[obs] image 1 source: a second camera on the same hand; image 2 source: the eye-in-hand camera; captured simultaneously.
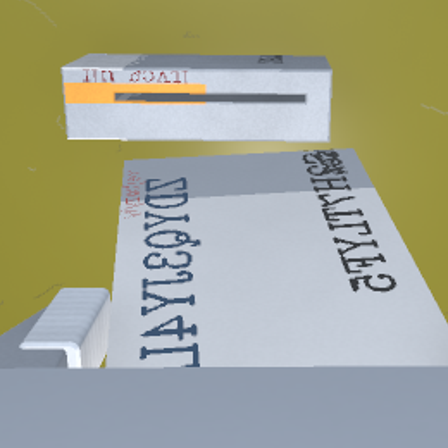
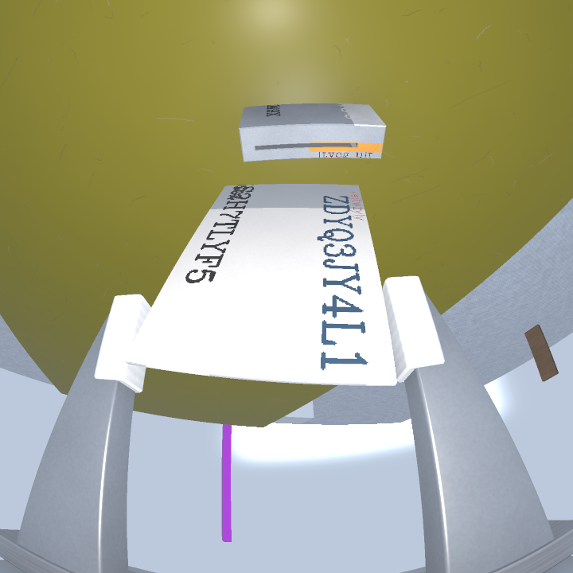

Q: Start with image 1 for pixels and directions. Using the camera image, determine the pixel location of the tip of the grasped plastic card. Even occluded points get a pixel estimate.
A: (240, 155)
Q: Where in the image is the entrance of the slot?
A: (209, 98)
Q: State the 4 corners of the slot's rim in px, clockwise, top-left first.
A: (114, 92), (305, 94), (305, 103), (114, 101)
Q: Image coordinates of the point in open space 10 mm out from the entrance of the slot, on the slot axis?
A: (206, 103)
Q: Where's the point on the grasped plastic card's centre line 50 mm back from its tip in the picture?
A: (265, 267)
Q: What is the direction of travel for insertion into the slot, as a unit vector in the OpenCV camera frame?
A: [0.01, -0.36, 0.93]
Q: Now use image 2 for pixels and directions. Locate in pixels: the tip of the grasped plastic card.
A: (290, 184)
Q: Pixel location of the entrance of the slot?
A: (307, 145)
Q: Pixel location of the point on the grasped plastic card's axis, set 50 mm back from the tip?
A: (273, 259)
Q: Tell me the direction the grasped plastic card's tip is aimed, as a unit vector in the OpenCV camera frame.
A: [0.10, -0.67, 0.74]
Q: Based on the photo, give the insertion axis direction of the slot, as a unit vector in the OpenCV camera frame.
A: [-0.04, -0.79, 0.61]
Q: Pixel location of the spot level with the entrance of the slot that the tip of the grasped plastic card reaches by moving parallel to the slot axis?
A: (286, 137)
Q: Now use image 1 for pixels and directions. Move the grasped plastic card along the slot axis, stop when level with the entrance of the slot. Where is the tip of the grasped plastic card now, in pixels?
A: (247, 118)
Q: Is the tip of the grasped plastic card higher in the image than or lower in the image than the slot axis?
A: lower
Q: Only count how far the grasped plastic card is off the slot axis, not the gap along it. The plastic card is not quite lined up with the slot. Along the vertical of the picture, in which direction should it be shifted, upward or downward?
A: Upward
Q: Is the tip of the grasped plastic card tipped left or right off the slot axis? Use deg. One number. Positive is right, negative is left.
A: -8
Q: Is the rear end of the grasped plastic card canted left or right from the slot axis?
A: right
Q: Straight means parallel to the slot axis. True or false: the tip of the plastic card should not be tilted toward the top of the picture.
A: True
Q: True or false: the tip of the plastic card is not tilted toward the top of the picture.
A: False
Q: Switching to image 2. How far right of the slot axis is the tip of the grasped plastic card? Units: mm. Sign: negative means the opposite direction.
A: -10
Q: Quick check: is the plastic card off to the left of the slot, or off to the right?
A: It's off to the left.
